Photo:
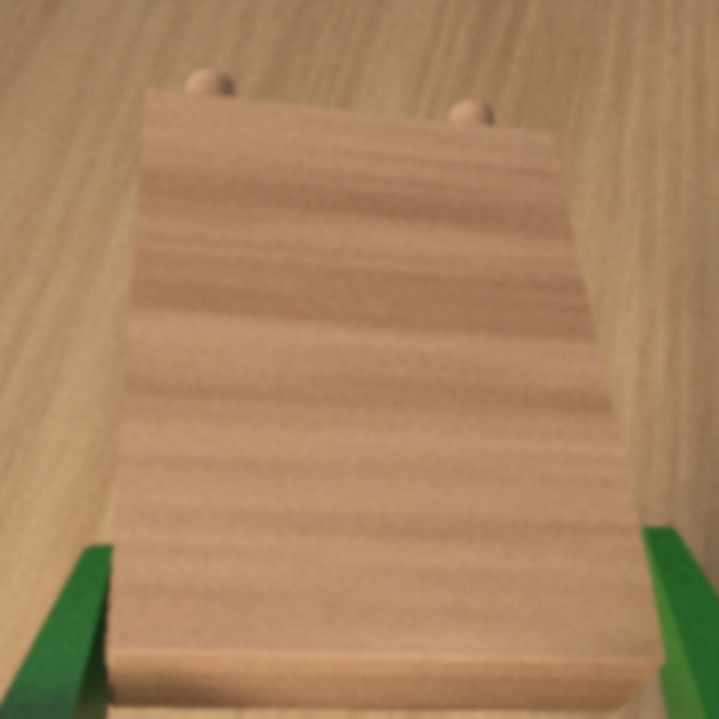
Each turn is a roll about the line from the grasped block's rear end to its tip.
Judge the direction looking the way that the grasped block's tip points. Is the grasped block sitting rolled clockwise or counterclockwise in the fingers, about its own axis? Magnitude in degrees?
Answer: Clockwise, 12°

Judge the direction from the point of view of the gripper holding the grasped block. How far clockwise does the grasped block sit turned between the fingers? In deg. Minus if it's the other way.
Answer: 12

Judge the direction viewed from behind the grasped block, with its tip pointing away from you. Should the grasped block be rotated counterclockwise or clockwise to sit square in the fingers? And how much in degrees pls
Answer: Counterclockwise, 12°

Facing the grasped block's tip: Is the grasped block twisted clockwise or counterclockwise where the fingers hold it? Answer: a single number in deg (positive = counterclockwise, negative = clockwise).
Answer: 12
